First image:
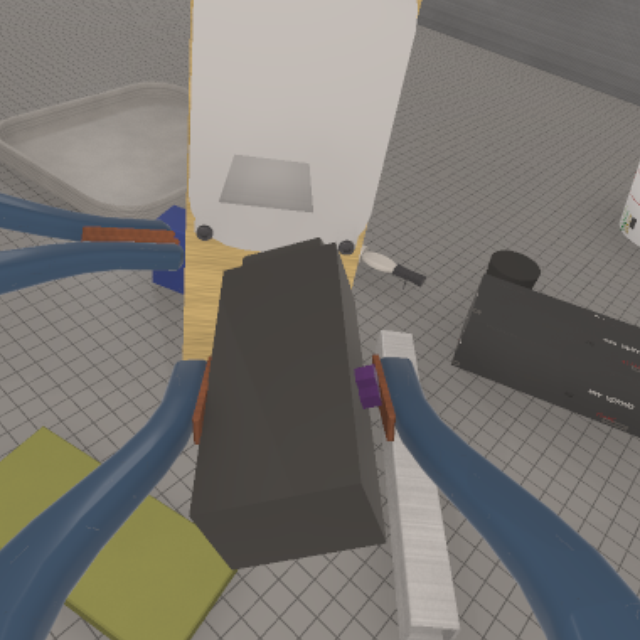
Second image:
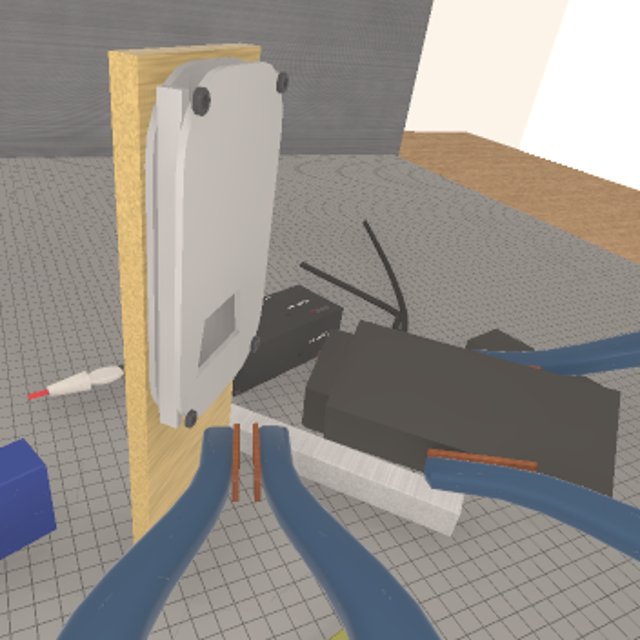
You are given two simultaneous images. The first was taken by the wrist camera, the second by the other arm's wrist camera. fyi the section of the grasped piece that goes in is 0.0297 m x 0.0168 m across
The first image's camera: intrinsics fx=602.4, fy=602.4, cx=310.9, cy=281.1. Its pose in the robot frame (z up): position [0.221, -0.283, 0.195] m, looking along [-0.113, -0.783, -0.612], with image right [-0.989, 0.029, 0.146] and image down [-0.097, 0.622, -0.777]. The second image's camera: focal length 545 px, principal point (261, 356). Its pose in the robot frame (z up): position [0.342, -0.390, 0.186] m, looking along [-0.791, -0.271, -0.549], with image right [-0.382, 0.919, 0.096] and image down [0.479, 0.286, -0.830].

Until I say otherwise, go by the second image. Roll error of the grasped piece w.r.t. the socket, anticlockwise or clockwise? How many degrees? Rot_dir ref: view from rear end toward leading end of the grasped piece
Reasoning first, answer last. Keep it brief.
Across its leading end, its midline runs from (301, 410) to (332, 336)
Matched to the socket, that would run from (303, 396) to (330, 350)
So it's rolled about 25° anticlockwise
So: 25° anticlockwise
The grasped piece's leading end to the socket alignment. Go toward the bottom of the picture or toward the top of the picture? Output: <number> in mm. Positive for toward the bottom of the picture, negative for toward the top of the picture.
-3.8
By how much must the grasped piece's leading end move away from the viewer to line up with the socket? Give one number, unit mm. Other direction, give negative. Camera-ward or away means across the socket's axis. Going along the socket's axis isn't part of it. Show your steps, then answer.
The second image: leading end at (317, 372), socket at (221, 329)
The first image: leading end at (290, 268), socket at (269, 183)
Let g be the gap along the axis, d the offset away from the second image's camera, and s the offset downward in the second image
s ≈ 3.8 mm
In the second image it looks 31.4 mm out along the axis: 0.94 g + 0.35 d = 31.4
In the first image it looks 7.3 mm across the axis (right is positive): 0.8 d - 0.6 s = 7.3
Solving: g = 28.9 mm, d = 12.0 mm
So: -12.0
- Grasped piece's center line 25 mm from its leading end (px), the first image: (290, 329)
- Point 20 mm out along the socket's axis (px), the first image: (267, 219)
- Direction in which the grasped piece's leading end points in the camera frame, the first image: [-0.03, -0.62, 0.78]
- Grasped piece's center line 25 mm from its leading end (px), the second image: (399, 397)
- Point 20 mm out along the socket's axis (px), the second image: (284, 348)
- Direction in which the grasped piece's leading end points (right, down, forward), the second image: [-0.92, -0.29, 0.27]
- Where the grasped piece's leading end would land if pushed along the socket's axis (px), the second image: (230, 345)
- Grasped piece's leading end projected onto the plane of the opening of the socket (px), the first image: (290, 213)
